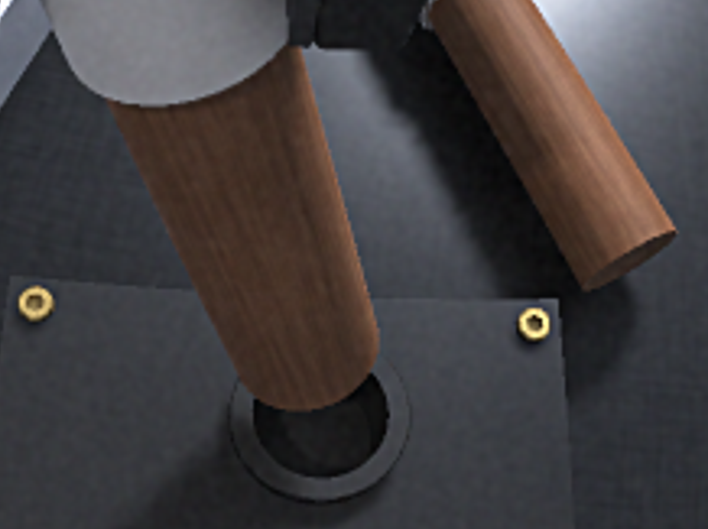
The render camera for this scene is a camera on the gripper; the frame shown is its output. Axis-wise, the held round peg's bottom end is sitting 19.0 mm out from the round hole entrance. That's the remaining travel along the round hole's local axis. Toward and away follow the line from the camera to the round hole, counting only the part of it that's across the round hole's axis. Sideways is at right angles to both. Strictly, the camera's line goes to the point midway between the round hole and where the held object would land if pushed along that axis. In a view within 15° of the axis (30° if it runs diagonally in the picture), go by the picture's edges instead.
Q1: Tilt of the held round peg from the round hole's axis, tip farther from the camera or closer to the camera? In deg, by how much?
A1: 6 degrees closer
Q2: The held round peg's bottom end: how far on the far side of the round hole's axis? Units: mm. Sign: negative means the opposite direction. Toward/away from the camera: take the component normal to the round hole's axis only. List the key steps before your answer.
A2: Tip at (305, 346), round hole at (321, 413)
Gap along the axis ≈ 19.0 mm
Pushed straight in, it lands at (294, 378)
Its miss has a component of 22.7 px farther from the camera
Scale that way ≈ 5.52 px/mm
Offset = 22.7 / 5.52 = 4.1 mm
=> 4.1
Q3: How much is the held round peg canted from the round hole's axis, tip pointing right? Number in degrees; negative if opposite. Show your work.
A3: Tip at (305, 346)
50 mm back along its center line: (231, 147)
If it were straight, that would be at (349, 220)
The difference has a component of 140.9 px left
At about 8.32 px/mm, that's 140.9 / 8.32 = 16.9 mm
Its upper end leans asin(16.9 / 50) = 20° that way, so its tip points right
=> 20
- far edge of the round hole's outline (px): (345, 354)
